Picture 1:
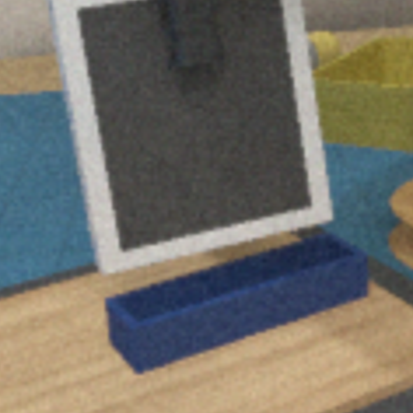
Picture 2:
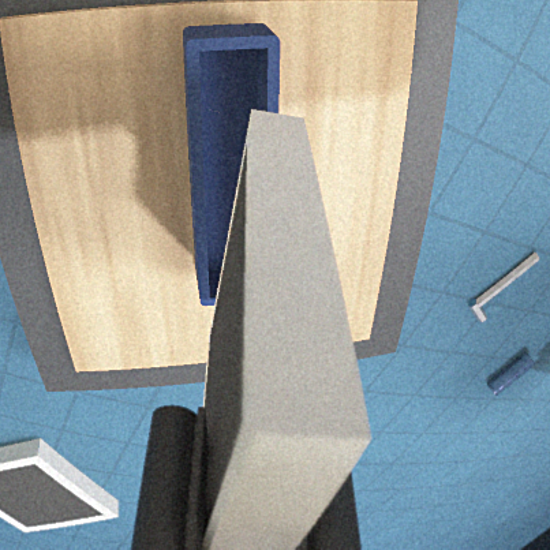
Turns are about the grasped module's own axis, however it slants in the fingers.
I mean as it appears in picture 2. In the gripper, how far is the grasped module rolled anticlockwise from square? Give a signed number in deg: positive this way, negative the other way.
-9.6
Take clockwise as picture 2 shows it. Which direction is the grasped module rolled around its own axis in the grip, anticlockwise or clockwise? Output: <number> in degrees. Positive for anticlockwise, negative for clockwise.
-9.6
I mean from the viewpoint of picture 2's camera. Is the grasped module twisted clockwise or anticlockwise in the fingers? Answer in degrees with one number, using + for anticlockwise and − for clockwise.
-9.6
